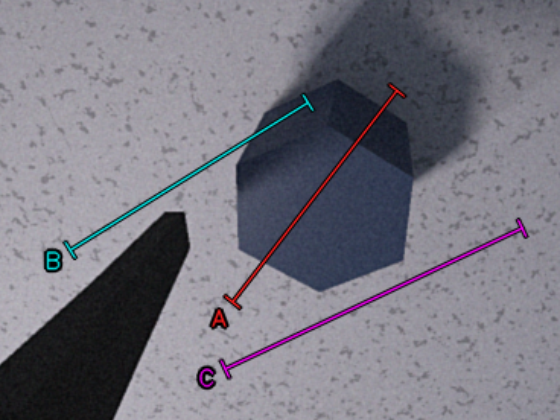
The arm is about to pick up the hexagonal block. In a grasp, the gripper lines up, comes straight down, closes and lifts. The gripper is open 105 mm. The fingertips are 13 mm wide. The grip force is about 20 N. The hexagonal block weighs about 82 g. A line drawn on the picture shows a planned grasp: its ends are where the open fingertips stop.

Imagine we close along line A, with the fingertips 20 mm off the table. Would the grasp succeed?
Yes.
